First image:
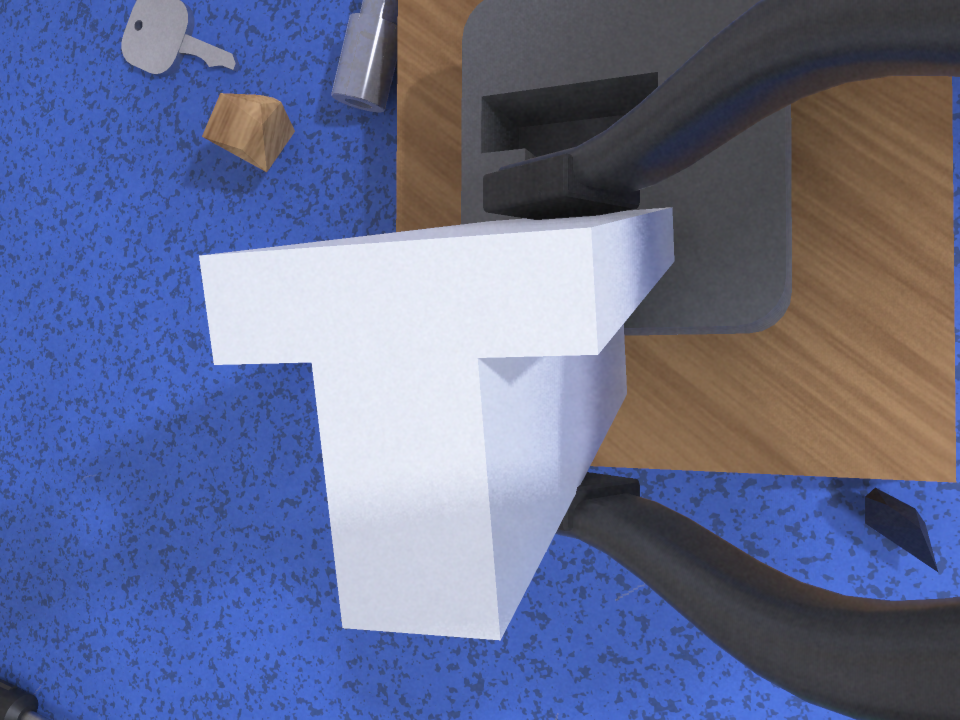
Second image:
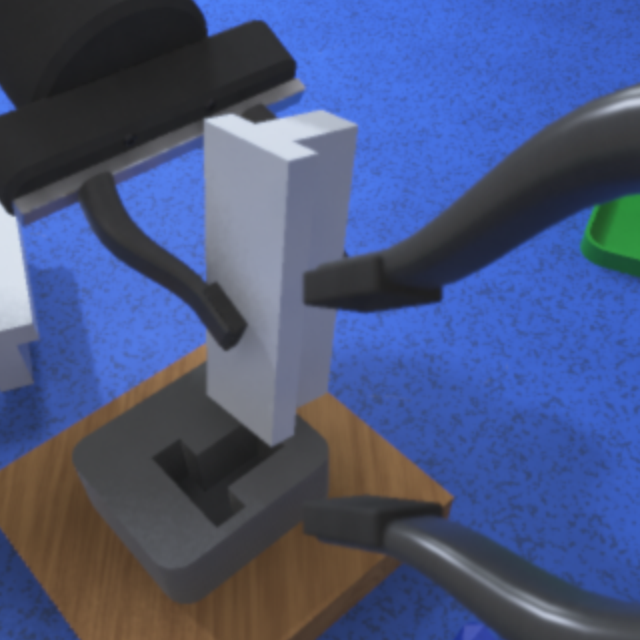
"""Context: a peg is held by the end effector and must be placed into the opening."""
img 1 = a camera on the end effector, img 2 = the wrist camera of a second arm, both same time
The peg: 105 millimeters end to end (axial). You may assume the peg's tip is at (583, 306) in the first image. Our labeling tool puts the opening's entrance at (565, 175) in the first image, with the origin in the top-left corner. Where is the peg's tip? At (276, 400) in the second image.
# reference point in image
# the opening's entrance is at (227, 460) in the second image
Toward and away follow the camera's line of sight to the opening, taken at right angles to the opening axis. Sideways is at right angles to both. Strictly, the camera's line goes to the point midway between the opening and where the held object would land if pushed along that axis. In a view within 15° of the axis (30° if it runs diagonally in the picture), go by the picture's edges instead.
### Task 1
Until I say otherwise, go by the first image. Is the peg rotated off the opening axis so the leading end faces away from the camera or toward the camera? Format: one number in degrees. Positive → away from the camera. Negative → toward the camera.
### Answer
12
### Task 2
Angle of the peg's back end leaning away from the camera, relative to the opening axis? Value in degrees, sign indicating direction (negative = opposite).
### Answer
-12
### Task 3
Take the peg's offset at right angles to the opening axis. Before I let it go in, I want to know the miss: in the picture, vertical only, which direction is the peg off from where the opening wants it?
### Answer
Down
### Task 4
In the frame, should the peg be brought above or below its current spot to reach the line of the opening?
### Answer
Above
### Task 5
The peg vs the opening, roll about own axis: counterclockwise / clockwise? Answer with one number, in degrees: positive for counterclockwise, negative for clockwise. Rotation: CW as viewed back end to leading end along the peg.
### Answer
1
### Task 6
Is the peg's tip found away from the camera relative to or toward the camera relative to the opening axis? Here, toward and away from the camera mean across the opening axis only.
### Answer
Toward
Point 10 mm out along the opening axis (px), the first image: (551, 164)
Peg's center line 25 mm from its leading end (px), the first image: (560, 323)
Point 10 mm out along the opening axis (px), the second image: (224, 444)
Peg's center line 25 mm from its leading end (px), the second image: (280, 347)
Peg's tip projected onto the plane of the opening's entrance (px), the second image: (277, 409)
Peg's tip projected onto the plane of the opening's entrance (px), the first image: (590, 308)
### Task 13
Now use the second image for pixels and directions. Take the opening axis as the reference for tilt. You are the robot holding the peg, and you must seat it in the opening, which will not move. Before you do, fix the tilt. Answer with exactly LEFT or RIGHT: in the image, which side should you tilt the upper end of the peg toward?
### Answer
LEFT
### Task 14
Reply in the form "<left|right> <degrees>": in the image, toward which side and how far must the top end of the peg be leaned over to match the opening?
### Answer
left 7
